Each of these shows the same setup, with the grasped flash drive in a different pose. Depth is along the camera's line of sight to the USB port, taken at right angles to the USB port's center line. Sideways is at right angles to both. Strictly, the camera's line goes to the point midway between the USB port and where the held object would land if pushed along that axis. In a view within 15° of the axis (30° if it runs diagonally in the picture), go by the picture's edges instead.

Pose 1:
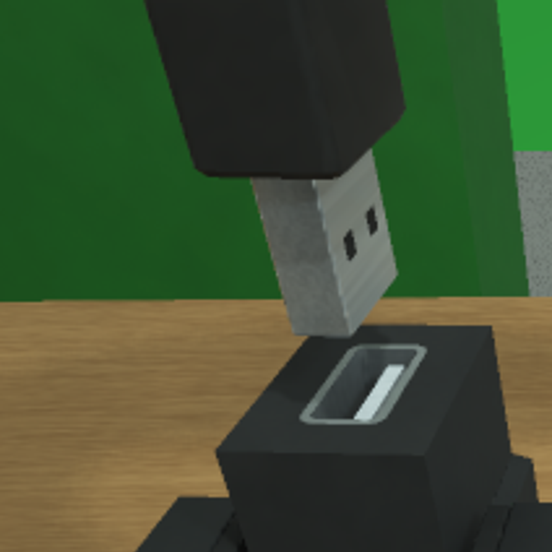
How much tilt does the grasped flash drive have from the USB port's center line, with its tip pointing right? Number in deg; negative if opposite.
0
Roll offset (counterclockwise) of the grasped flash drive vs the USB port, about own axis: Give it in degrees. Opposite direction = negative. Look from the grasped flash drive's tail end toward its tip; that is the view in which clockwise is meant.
0
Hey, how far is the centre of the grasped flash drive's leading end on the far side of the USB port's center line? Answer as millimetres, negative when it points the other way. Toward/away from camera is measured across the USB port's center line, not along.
0.0
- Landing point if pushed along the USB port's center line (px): (366, 382)
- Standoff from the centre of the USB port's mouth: 6.6 mm

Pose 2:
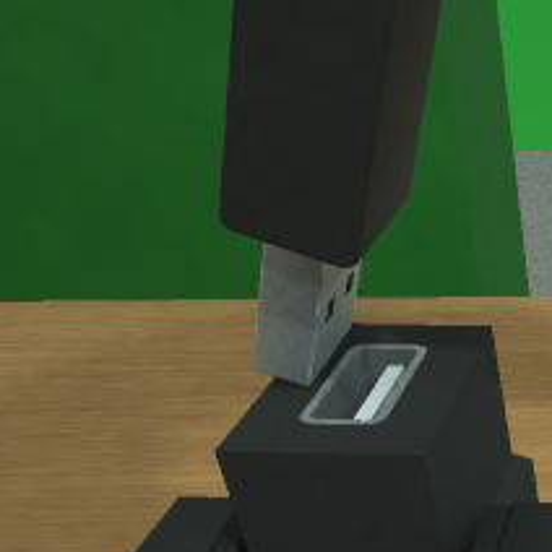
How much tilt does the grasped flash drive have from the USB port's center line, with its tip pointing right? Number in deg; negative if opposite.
-18
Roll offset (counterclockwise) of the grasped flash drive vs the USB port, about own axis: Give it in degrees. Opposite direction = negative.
1
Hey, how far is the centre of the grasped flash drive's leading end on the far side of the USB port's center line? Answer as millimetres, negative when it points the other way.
6.6
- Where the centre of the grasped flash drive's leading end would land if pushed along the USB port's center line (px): (306, 357)
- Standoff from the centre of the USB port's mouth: 0.8 mm

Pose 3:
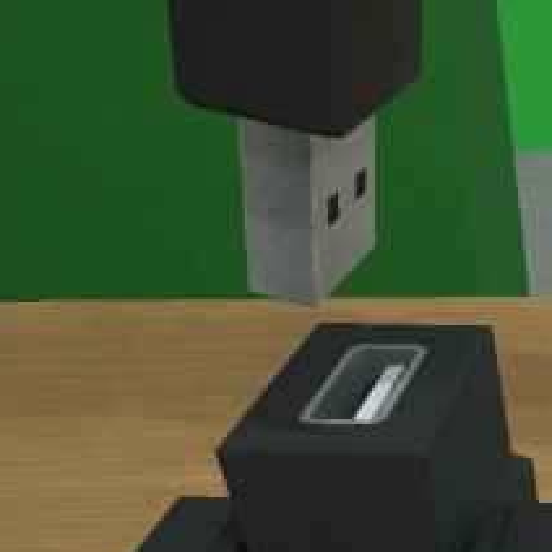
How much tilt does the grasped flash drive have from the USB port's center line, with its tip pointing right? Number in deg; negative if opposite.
-11
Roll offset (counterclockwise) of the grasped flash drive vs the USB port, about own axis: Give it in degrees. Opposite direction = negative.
-1
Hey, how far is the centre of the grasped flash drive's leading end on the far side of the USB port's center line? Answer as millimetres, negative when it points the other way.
-6.3
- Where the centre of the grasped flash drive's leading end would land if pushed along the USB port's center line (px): (353, 420)
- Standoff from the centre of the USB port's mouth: 11.9 mm

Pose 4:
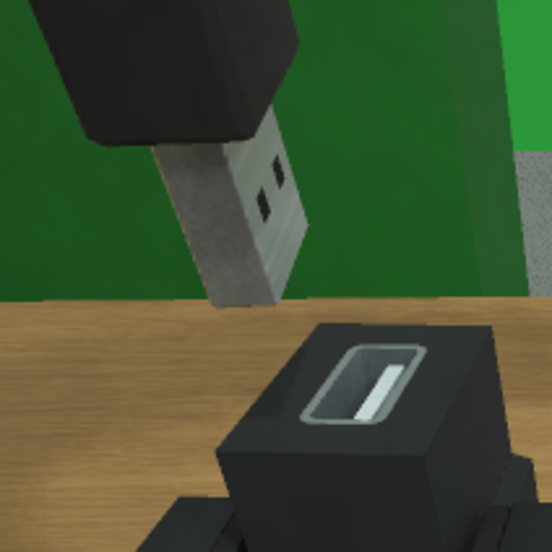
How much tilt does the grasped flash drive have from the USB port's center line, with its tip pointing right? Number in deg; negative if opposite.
3
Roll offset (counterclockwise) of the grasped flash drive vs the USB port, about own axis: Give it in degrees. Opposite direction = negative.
8
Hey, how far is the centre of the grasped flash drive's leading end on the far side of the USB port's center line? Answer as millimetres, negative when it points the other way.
-2.3
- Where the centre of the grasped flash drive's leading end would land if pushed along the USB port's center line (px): (302, 406)
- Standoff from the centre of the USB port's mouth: 11.2 mm

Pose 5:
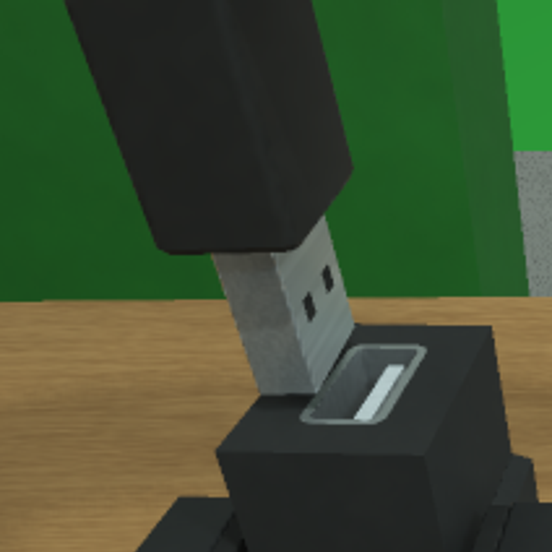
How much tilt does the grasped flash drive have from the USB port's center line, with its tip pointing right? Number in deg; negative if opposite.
2
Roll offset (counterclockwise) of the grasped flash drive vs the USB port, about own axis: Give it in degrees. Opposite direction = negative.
3
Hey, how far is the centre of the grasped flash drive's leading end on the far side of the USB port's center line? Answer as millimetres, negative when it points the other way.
2.4
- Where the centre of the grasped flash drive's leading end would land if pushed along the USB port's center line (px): (314, 378)
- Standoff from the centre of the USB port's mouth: 1.5 mm

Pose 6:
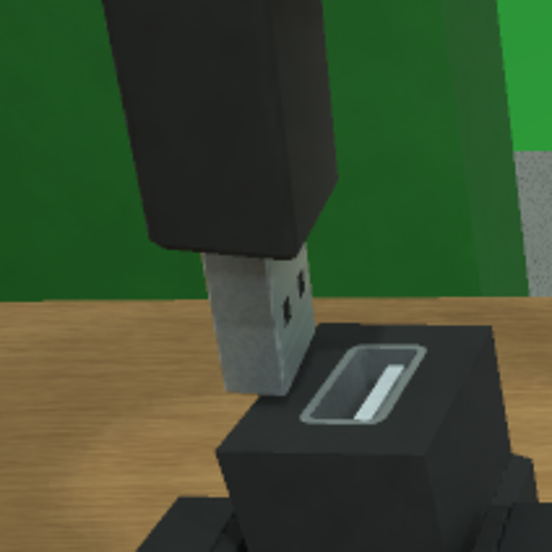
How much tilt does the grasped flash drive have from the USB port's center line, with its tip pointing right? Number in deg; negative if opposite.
-7
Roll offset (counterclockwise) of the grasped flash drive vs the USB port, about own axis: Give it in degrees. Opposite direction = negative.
8
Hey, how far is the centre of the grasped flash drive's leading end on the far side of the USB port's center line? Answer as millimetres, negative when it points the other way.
4.1
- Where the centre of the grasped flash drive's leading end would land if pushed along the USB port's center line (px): (276, 375)
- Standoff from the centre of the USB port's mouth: 1.2 mm

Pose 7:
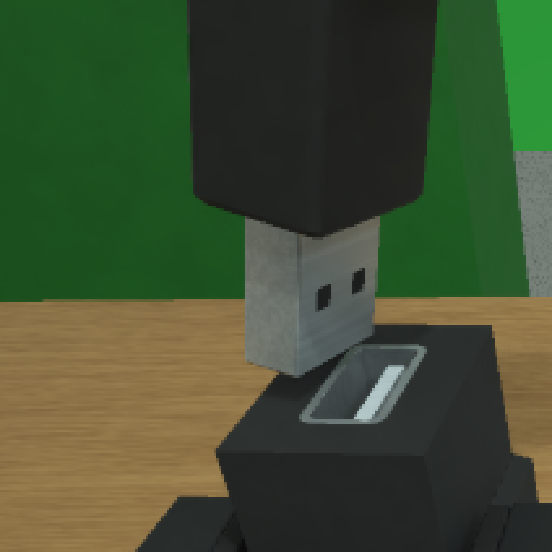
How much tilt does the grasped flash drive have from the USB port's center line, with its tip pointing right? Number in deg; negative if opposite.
-15
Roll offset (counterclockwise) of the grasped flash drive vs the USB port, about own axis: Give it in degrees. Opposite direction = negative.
-11
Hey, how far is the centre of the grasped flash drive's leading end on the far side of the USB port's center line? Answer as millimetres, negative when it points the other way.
3.6
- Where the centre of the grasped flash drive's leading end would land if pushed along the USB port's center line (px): (318, 370)
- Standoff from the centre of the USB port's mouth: 2.0 mm

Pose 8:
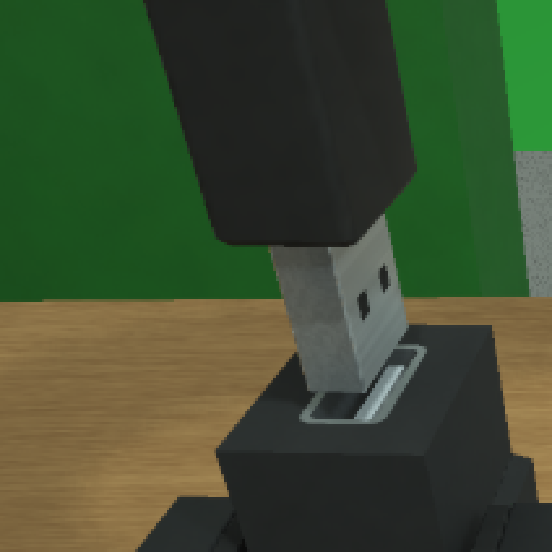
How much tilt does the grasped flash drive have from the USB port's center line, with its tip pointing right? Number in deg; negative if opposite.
0
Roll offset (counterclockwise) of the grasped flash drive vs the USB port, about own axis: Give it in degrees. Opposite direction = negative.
0
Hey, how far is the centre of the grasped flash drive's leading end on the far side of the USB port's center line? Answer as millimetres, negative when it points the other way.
0.0
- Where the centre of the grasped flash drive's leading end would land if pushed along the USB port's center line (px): (366, 382)
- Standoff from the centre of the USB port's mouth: 2.0 mm
